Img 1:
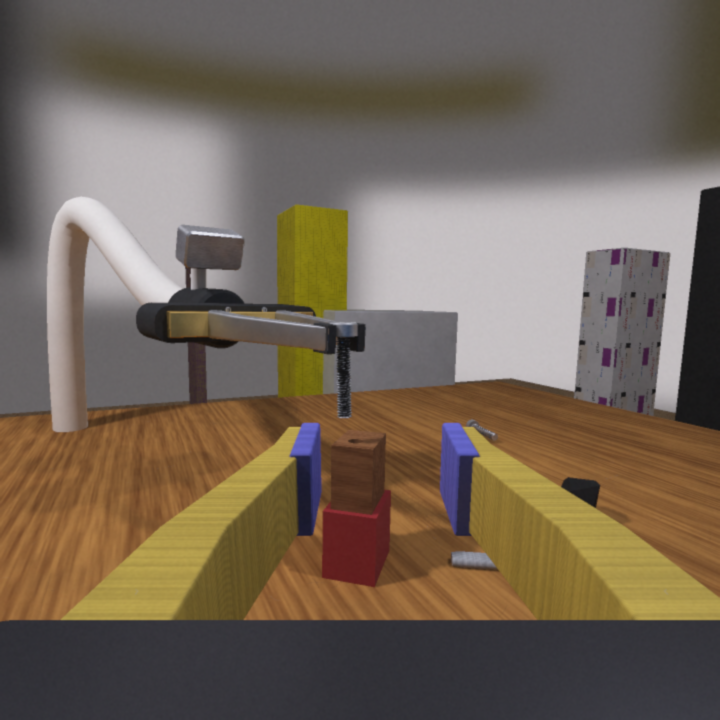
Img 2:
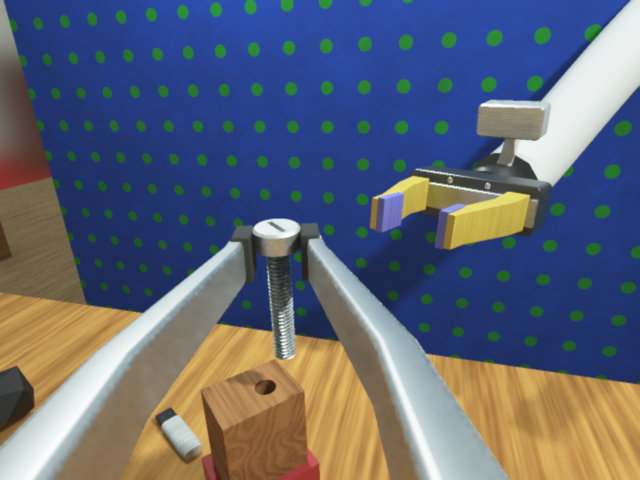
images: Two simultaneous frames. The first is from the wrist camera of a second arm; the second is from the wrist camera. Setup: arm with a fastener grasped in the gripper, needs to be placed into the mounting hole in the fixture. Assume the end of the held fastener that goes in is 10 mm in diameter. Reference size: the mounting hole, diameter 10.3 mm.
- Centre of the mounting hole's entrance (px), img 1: [355, 441]
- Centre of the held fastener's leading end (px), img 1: [344, 417]
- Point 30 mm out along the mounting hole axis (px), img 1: [356, 398]
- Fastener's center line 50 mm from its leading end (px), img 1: [343, 342]
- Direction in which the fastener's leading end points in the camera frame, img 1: [0.01, 0.99, 0.11]
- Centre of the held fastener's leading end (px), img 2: [285, 353]
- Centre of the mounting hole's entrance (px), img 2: [265, 387]
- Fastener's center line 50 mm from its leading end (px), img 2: [278, 255]
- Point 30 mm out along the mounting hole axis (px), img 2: [260, 333]
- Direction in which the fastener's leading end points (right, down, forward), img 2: [0.02, 0.91, 0.41]
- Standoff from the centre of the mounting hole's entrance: 18.7 mm
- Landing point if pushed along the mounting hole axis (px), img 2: [287, 386]
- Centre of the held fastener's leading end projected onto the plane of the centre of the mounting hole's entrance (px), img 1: [344, 444]

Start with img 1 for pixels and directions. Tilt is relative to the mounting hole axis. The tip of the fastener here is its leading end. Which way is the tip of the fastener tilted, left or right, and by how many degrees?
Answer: Right, 2 degrees

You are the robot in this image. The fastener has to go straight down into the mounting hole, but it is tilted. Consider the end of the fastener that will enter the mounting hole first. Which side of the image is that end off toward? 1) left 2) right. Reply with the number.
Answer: 2

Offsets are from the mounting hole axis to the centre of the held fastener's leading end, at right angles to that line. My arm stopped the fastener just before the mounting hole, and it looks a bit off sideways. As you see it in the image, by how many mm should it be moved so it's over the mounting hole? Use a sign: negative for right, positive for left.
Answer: -7.7 mm

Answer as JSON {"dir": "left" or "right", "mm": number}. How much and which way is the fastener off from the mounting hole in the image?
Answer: {"dir": "left", "mm": 7.7}

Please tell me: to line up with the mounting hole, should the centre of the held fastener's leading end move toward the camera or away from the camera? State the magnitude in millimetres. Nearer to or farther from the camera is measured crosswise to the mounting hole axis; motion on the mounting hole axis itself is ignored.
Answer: Away, 6.9 mm

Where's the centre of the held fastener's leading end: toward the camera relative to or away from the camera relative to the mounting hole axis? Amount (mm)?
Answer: Toward, 6.9 mm

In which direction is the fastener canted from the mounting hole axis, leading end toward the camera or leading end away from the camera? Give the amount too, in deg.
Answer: Toward, 2 degrees

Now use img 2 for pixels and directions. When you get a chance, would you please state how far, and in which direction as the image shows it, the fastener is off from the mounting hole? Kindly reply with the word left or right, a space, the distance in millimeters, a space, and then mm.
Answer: right 10.2 mm

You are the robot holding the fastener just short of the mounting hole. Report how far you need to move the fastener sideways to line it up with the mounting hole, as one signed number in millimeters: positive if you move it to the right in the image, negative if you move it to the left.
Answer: -10.2 mm
